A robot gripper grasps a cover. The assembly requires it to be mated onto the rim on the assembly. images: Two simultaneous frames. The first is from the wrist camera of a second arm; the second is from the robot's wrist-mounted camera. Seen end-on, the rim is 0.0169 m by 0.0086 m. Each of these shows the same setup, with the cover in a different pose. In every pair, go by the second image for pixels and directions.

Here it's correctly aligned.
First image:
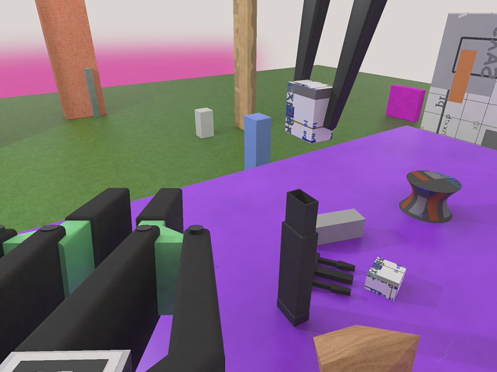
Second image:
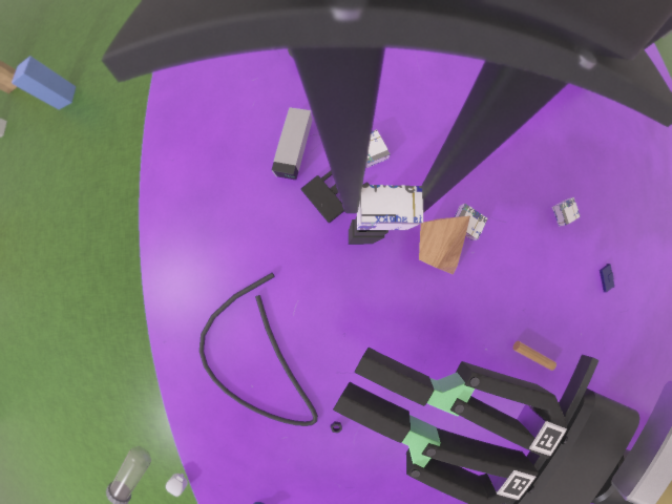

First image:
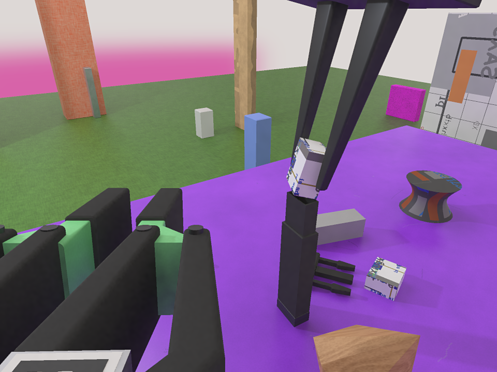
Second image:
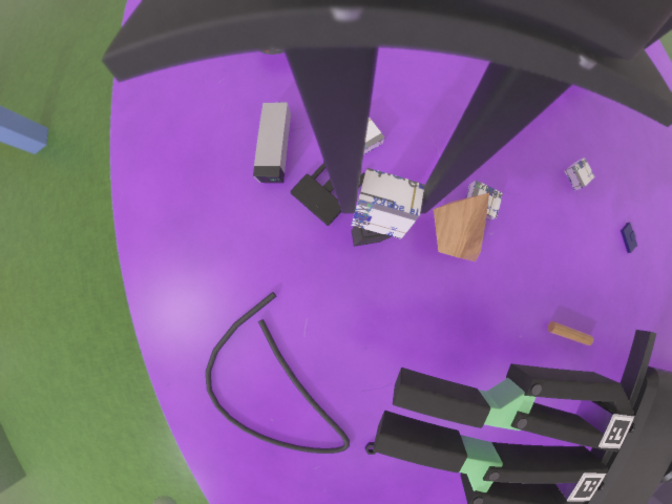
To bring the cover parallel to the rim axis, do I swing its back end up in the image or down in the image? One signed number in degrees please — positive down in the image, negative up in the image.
14
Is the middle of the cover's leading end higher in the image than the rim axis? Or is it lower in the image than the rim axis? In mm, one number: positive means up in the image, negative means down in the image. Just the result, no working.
0.1
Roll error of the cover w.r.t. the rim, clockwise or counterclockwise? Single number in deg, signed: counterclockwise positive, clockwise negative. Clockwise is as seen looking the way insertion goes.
-25
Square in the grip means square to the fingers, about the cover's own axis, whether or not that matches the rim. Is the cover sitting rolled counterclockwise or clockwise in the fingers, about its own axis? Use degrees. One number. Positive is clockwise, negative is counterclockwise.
15
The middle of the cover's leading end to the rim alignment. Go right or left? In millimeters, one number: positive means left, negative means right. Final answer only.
-3.0
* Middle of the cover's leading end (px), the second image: (379,218)
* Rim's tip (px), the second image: (385,219)
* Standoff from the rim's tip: 3.6 mm
